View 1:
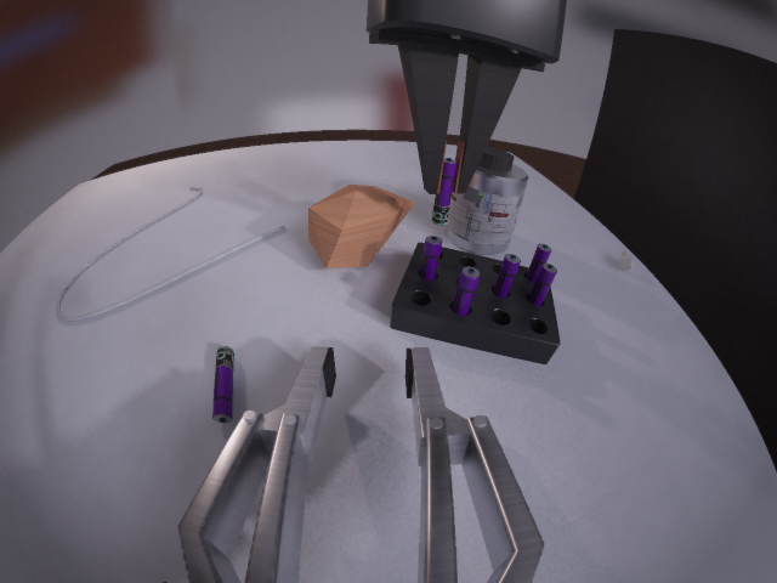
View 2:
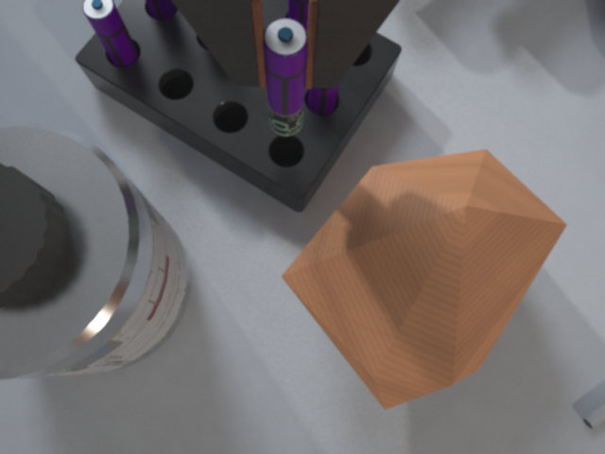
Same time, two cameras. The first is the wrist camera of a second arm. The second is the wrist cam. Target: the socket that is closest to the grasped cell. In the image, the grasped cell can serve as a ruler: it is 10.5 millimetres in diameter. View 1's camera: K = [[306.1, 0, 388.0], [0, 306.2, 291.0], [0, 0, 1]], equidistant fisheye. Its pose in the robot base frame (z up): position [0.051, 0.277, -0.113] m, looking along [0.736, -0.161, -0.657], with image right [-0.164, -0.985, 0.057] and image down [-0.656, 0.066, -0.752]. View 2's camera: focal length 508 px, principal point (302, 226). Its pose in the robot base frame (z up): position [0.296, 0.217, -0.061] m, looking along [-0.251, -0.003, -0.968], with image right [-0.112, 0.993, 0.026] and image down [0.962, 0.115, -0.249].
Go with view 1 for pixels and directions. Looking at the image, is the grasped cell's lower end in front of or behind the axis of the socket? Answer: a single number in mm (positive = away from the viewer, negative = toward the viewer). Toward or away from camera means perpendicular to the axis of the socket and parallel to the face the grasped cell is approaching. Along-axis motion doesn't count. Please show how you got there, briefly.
View 1: tip at (439, 222), socket at (434, 254)
View 2: tip at (286, 121), socket at (286, 150)
Let g be the gap along the axis, d the offset away from view 1's camera, and s the offset to the right in view 1
s ≈ -0.5 mm
In view 1 it looks 22.1 mm out along the axis: 0.84 g + 0.55 d = 22.1
In view 2 it looks 9.1 mm out along the axis: 0.39 g - 0.8 d + 0.45 s = 9.1
Solving: g = 25.7 mm, d = 0.9 mm
Answer: 0.9
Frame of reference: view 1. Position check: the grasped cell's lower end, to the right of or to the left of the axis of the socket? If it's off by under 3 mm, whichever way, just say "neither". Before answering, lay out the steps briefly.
Tip at (439, 222), socket at (434, 254)
Gap along the axis ≈ 25.8 mm
Pushed straight in, it lands at (433, 253)
Its miss has a component of 0.7 px to the left
Scale that way ≈ 1.38 px/mm
Offset = 0.7 / 1.38 = 0.5 mm
Answer: neither
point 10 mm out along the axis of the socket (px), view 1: (436, 242)
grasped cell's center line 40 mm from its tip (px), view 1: (447, 166)
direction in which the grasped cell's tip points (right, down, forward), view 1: [-0.06, 0.75, 0.66]
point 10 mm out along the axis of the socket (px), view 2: (286, 139)
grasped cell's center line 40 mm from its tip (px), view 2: (285, 46)
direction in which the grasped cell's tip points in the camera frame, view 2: [-0.03, 0.25, 0.97]
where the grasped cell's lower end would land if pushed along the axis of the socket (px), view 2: (286, 153)
